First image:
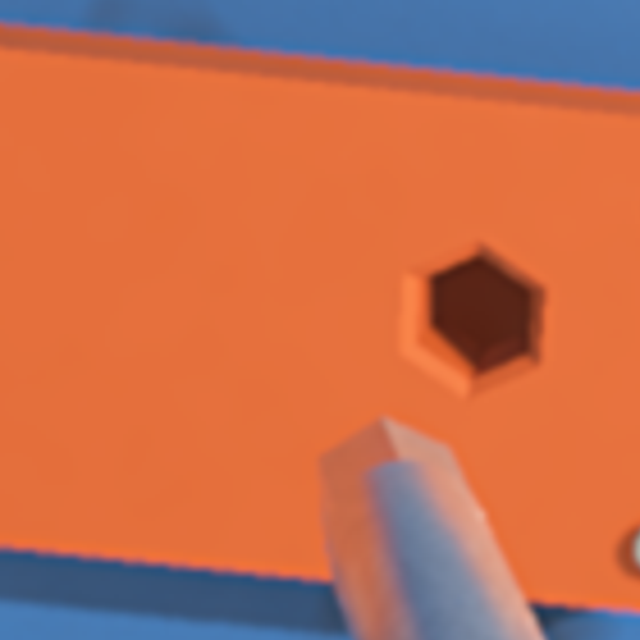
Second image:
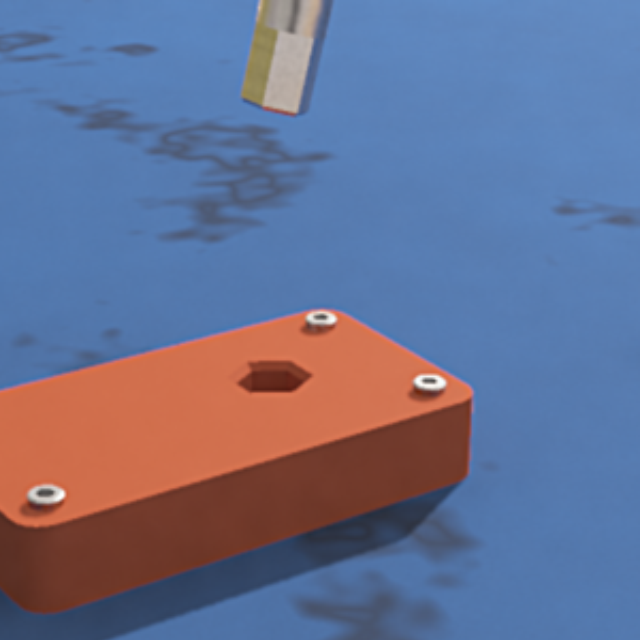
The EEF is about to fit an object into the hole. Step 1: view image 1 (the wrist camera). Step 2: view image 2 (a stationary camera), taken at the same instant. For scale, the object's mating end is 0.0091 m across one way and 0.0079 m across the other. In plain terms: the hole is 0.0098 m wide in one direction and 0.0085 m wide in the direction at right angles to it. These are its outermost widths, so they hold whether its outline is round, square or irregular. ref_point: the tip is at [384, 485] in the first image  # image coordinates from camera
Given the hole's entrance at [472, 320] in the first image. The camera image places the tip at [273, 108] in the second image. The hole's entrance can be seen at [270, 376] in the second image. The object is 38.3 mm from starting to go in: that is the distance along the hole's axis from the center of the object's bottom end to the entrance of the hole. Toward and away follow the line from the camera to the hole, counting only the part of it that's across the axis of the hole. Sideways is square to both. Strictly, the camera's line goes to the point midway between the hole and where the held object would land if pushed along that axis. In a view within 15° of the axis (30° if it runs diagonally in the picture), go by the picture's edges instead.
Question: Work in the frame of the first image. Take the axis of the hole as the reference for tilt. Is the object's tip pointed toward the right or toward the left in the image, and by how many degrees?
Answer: Toward the left, 14.2°
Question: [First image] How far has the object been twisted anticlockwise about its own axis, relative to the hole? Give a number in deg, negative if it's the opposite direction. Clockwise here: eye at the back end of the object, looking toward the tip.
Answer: +6.1
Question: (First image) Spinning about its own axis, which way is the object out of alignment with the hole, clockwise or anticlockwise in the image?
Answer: It's out anticlockwise.
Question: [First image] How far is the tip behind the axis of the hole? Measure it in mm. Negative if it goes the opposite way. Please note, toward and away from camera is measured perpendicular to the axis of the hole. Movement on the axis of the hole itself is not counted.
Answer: +1.6
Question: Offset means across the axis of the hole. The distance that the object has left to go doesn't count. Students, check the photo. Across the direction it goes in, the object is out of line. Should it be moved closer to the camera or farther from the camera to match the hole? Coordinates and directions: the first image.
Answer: Closer
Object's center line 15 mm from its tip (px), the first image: [414, 563]
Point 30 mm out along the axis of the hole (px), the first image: [407, 423]
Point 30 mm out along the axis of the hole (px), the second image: [267, 167]
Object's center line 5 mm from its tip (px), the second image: [282, 69]
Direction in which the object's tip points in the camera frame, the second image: [-0.24, 0.90, 0.37]
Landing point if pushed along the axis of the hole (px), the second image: [277, 380]
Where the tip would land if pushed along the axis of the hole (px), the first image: [471, 342]
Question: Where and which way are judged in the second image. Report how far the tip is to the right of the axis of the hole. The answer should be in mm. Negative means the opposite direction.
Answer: +1.0
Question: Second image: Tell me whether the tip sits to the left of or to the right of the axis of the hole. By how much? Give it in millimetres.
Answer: 1.0 mm right
